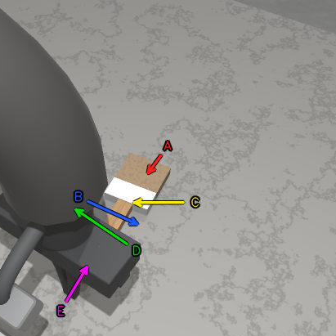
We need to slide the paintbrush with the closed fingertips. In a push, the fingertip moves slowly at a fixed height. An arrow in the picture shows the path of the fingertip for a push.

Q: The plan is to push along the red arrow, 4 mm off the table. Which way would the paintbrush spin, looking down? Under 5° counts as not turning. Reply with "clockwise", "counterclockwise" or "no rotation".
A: no rotation
